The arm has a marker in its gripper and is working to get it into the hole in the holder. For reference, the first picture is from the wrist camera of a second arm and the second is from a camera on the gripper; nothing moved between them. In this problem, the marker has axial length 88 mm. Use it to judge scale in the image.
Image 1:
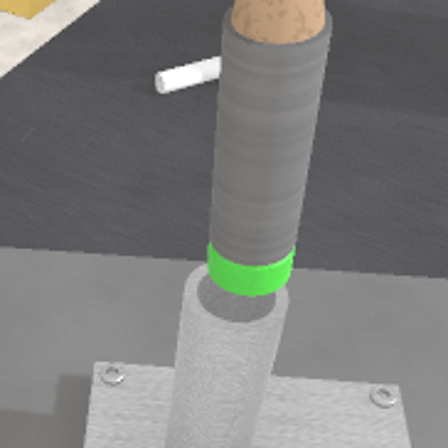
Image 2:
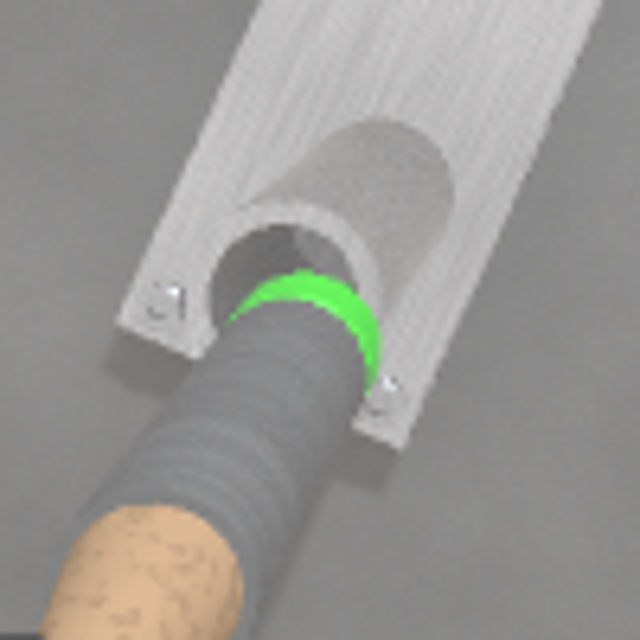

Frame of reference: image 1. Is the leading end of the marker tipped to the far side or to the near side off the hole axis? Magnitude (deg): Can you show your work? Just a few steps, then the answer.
If it were straight, the marker would be seen about 48° from end-on
It's seen about 46° from end-on
Its tail end leans 48 - 46 = 2° to the near side, so its leading end points to the far side
So: 2 deg to the far side

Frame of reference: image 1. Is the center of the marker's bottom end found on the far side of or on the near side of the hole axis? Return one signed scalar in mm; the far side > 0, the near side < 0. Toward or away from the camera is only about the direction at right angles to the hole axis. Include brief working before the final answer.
Image 1: leading end at (248, 269), hole at (236, 293)
Image 2: leading end at (306, 345), hole at (283, 298)
Let g be the gap along the axis, d the offset away from image 1's camera, and s the offset to the right in image 1
s ≈ 1.5 mm
In image 1 it looks 5.0 mm out along the axis: 0.72 g + 0.69 d = 5.0
In image 2 it looks 5.1 mm across the axis (right is positive): -0.99 d - 0.16 s = 5.1
Solving: g = 12.1 mm, d = -5.4 mm
So: -5.4

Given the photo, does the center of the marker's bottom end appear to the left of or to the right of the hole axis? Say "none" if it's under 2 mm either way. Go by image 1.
none
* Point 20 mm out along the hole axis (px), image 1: (250, 220)
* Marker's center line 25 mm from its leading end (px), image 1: (260, 167)
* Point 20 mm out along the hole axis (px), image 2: (235, 350)
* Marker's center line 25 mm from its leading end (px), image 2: (245, 442)
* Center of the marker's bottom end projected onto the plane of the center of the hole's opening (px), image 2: (331, 313)
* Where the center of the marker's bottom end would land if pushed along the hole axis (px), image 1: (239, 313)

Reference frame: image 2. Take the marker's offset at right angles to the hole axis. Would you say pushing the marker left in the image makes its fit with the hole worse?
No

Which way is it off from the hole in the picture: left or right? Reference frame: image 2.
Right

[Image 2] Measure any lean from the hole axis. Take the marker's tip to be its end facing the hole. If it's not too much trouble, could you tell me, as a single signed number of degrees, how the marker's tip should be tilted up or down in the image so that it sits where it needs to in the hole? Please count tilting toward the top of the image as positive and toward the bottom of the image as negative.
-4°

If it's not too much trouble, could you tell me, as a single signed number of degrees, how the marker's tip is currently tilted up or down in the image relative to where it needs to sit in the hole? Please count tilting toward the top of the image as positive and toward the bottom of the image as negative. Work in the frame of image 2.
+4°
